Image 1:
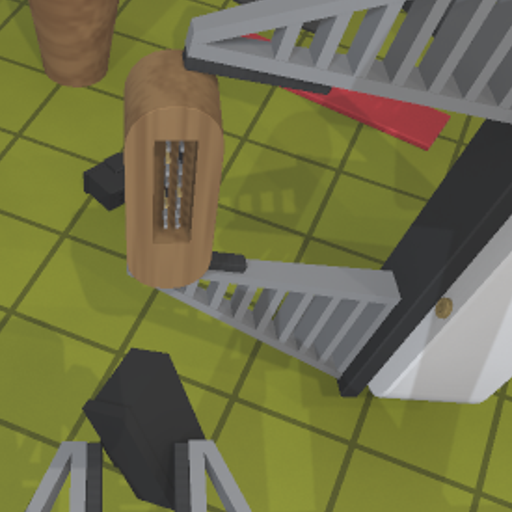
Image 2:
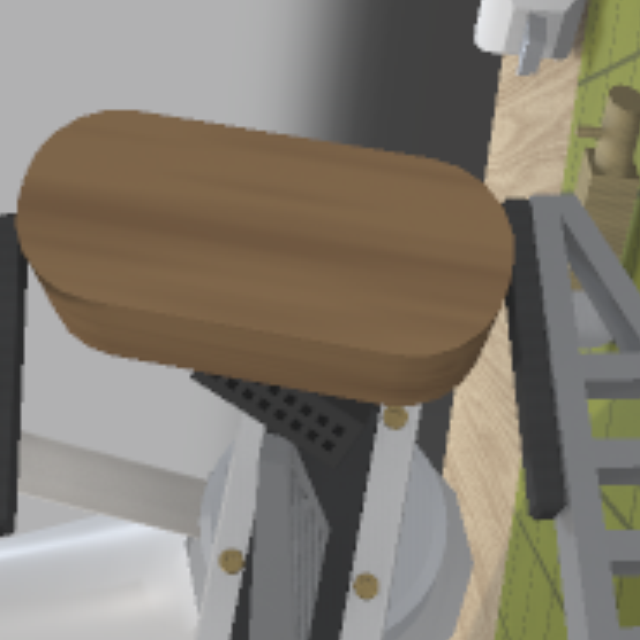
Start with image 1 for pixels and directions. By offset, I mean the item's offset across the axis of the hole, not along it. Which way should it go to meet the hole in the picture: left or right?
Right

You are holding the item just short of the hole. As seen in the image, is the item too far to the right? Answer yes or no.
No

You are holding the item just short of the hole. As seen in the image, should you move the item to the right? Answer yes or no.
Yes

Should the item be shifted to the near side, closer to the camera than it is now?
Yes

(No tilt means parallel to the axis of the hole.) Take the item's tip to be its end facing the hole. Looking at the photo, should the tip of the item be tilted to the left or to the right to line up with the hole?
To the left.

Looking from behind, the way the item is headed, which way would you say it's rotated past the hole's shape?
Counterclockwise.

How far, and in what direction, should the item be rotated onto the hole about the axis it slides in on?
23.3 degrees clockwise

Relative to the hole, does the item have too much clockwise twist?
No.

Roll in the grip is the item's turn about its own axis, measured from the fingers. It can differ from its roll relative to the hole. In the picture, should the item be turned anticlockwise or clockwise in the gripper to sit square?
clockwise
